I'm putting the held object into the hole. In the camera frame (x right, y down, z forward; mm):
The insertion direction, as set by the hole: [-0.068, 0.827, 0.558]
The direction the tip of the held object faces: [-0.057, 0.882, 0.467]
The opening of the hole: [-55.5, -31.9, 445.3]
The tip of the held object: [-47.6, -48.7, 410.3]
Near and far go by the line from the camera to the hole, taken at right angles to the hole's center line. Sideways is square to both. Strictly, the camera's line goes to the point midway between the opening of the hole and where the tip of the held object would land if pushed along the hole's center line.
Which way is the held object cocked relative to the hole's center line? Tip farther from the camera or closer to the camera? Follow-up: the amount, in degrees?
Closer, 6 degrees
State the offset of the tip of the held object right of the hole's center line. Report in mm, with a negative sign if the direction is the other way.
3.7
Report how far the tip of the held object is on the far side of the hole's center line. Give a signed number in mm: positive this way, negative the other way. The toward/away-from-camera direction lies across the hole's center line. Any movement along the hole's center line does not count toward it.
-20.0
